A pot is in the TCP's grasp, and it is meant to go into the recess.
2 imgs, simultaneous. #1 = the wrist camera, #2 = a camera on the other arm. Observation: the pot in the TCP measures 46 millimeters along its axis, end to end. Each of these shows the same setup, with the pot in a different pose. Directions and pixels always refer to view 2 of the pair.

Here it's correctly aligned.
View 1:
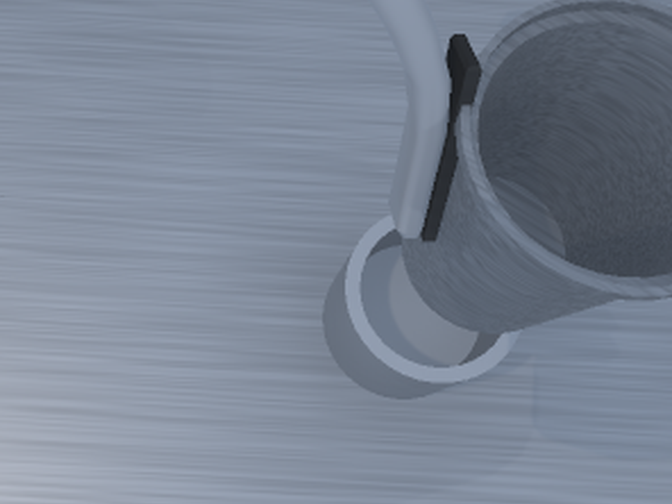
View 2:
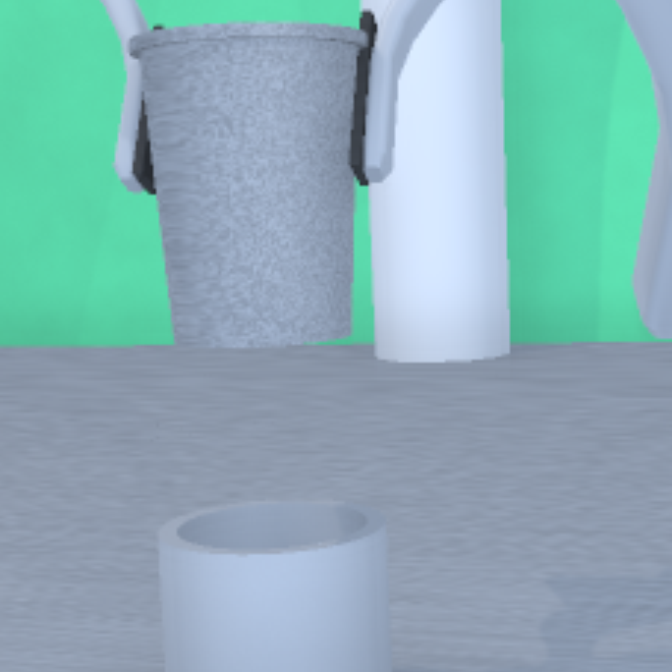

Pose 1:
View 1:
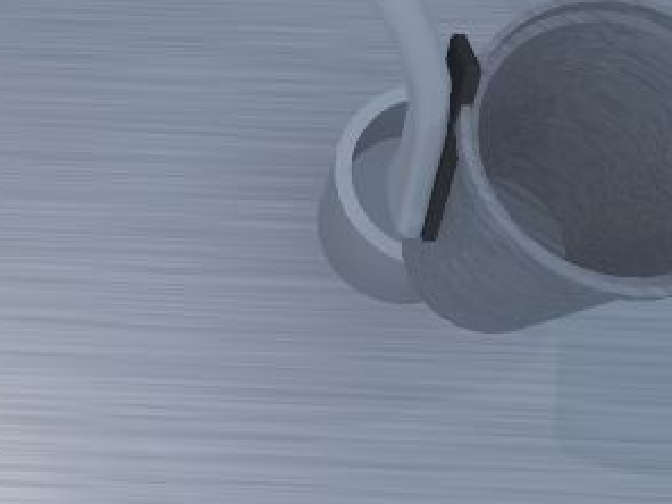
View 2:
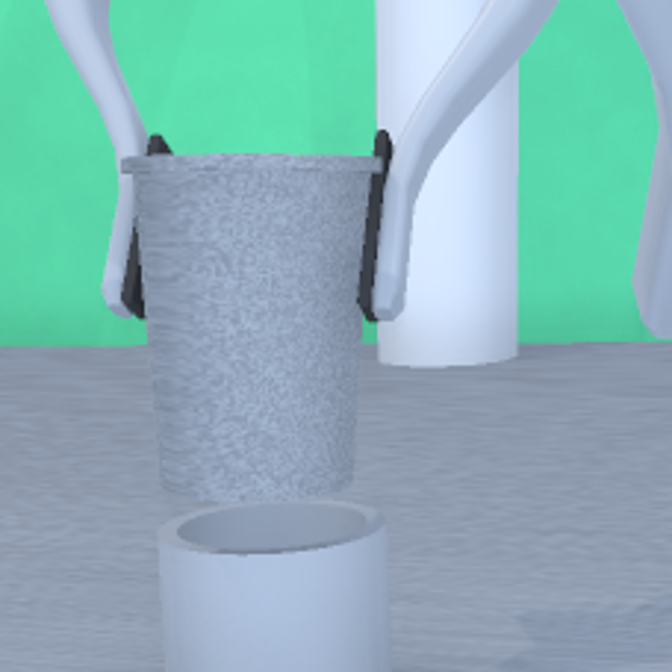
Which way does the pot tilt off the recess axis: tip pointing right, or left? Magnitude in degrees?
Left, 2°
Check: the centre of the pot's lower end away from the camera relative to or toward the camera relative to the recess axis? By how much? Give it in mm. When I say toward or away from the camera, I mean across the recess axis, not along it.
Toward, 18.1 mm

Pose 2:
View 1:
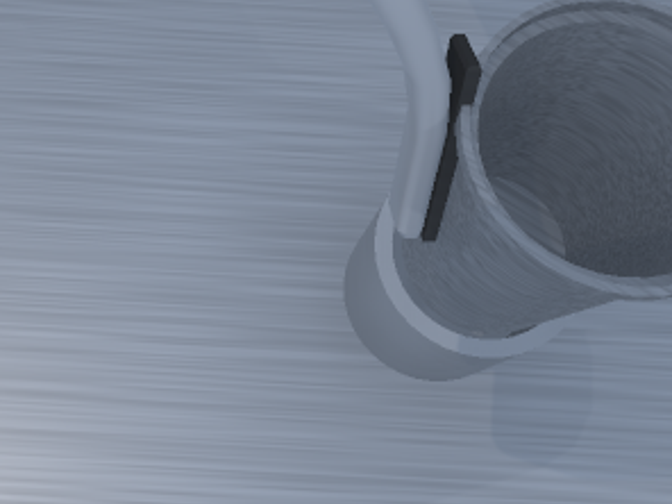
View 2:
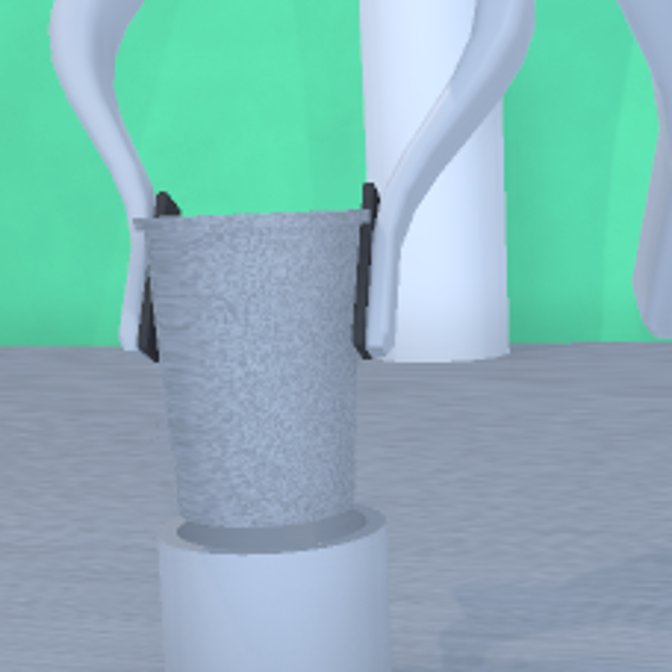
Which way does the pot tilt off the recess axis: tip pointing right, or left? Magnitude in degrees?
0°
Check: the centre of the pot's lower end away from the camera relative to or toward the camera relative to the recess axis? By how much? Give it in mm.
Toward, 0.7 mm

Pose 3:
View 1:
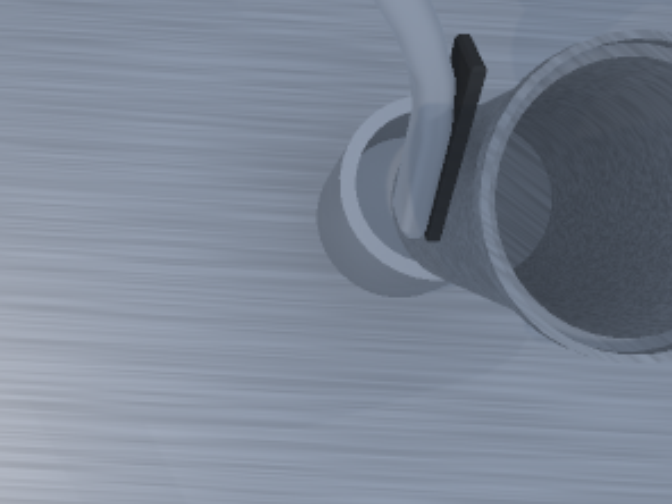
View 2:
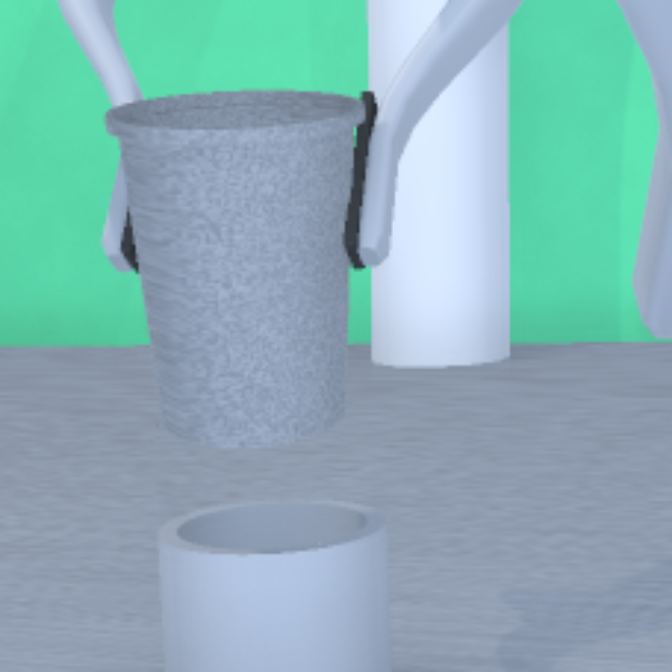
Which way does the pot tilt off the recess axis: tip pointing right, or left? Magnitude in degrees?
Right, 1°
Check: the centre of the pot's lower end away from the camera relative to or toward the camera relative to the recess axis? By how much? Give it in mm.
Toward, 7.0 mm

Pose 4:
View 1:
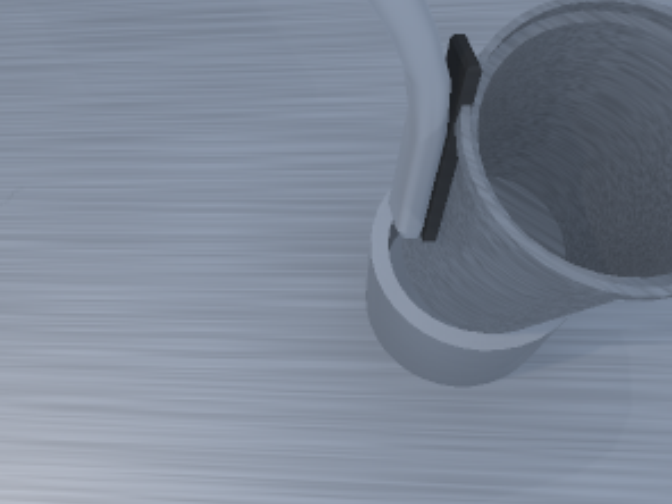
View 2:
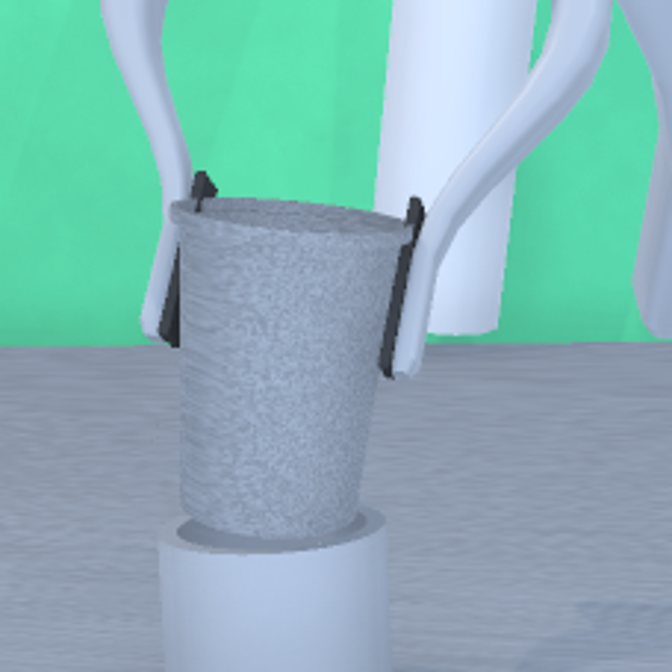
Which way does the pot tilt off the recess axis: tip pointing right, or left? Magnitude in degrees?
Left, 7°
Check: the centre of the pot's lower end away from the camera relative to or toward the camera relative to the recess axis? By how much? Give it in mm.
Toward, 2.1 mm

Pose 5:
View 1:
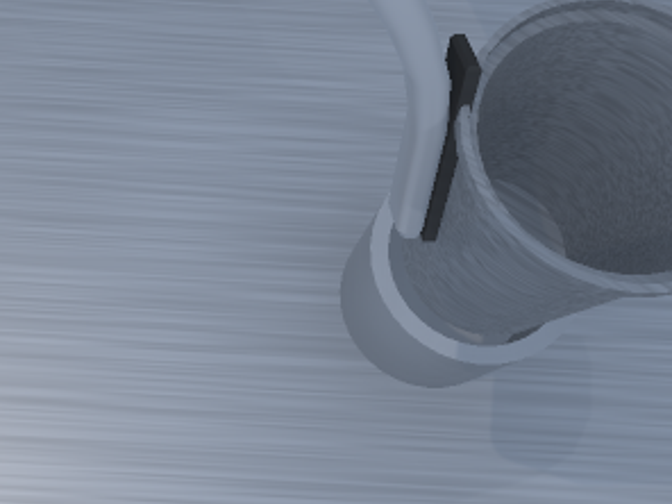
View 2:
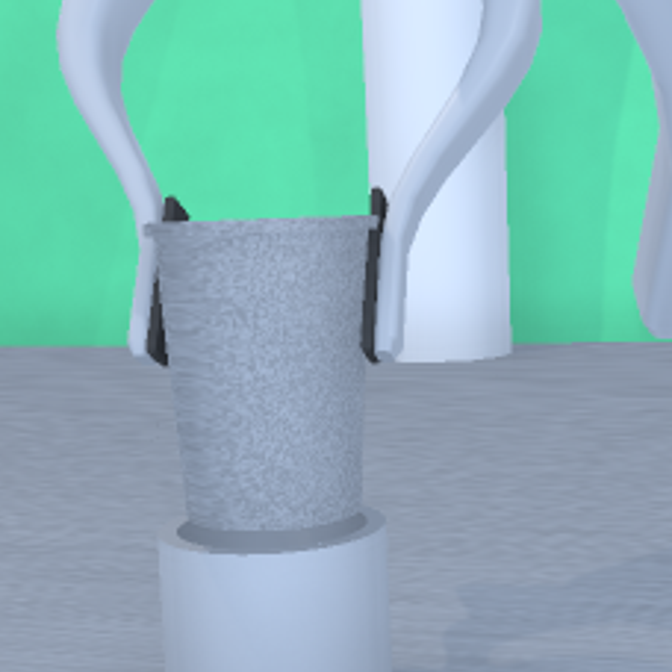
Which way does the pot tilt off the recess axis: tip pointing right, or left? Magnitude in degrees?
0°
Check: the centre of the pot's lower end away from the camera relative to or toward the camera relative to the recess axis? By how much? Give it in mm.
Toward, 0.2 mm
